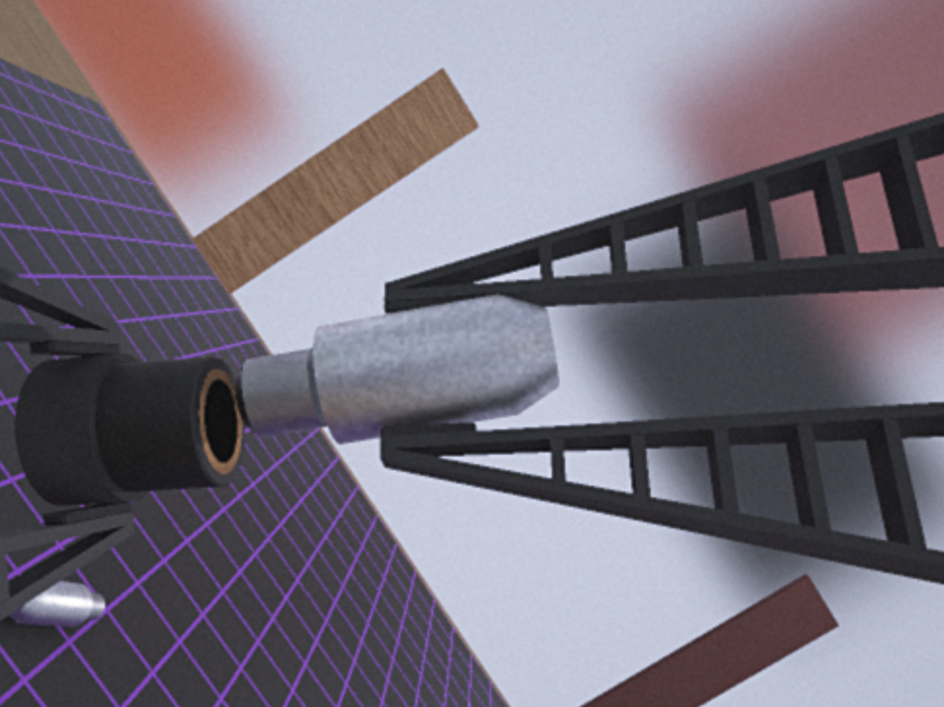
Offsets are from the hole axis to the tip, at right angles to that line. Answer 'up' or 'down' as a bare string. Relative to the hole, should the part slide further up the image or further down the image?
down

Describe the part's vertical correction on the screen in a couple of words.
Move it down

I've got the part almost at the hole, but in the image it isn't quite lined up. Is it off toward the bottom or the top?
top

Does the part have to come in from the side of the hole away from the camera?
Yes

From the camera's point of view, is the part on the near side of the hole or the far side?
The far side.

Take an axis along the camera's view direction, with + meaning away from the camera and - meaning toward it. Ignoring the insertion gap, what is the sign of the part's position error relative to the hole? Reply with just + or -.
+

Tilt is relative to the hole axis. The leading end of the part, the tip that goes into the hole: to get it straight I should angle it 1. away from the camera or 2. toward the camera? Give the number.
1

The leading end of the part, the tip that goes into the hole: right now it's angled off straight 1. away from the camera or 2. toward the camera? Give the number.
2

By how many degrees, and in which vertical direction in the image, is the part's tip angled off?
5.5° down

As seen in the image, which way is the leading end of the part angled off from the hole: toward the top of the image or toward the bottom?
bottom
